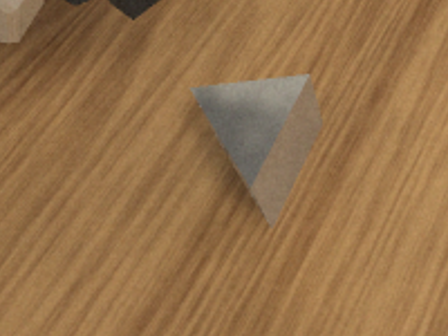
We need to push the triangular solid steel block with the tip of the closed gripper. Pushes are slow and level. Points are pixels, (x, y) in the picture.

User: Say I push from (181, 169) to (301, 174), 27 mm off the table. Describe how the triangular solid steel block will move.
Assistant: It slides, and turns counterclockwise by about 45° (seen from above).

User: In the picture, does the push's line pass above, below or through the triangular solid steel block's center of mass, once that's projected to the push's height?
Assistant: Below it

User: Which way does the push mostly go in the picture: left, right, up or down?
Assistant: right
